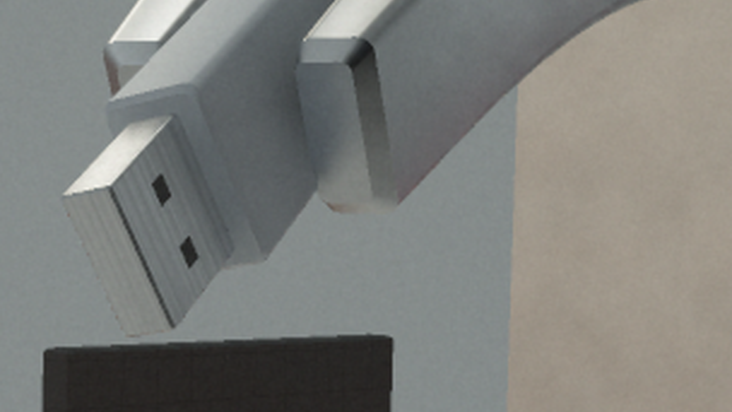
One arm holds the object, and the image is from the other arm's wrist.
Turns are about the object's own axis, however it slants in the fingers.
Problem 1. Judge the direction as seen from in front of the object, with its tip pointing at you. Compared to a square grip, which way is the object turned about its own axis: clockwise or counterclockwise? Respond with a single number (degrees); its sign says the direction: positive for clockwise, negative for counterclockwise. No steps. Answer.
-12
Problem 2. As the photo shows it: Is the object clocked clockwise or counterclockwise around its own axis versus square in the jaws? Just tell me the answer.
Counterclockwise
